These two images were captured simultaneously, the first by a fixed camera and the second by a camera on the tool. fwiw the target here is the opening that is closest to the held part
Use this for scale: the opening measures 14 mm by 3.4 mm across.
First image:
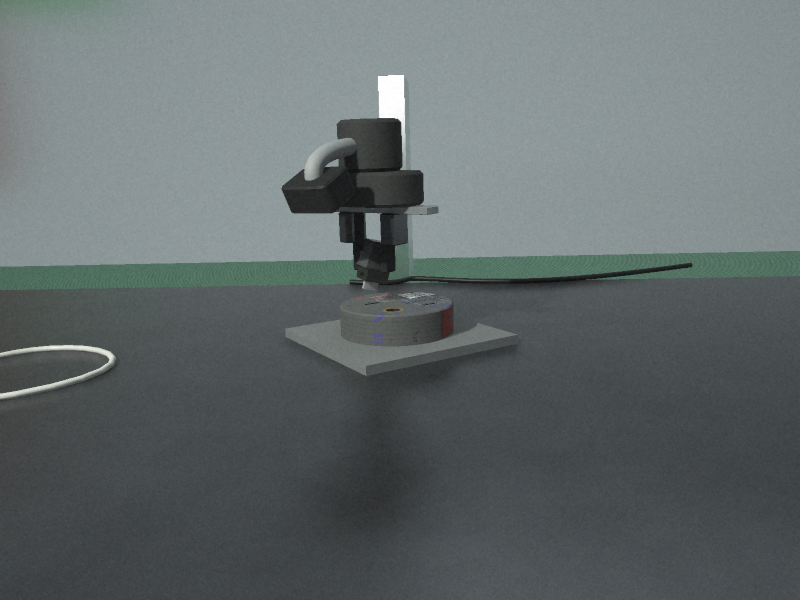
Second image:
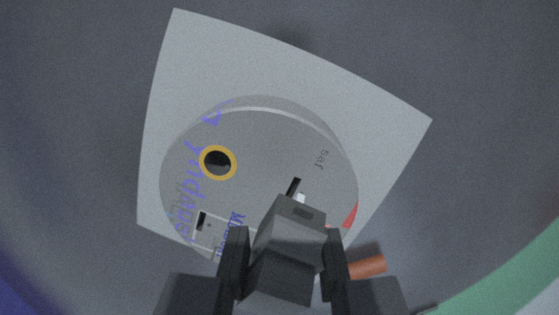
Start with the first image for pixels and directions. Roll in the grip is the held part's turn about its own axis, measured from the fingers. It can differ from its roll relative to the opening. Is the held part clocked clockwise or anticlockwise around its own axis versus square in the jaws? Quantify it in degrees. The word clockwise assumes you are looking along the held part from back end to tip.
23 degrees clockwise

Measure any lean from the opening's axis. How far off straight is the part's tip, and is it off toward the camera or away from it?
2°, toward the camera

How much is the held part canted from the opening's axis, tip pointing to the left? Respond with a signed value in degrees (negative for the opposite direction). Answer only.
15

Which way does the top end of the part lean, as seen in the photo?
Right

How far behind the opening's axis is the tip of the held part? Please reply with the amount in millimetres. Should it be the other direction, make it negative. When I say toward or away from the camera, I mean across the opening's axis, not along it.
-1.0

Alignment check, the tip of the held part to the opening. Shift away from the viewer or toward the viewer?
Away
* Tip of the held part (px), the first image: (369, 289)
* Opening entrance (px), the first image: (372, 303)
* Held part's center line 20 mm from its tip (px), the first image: (374, 266)
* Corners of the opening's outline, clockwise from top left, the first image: (364, 304), (378, 302), (380, 302), (366, 304)
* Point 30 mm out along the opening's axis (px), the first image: (371, 268)
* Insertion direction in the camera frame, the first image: [0.03, 0.98, 0.20]
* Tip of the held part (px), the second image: (294, 203)
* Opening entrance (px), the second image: (291, 190)
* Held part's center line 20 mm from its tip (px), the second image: (284, 246)
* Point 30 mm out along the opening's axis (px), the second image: (292, 240)
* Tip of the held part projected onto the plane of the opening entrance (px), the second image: (293, 186)
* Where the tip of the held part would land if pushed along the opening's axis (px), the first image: (370, 303)

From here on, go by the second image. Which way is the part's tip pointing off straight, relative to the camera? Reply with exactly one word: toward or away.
toward

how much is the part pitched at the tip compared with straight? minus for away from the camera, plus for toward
+10°
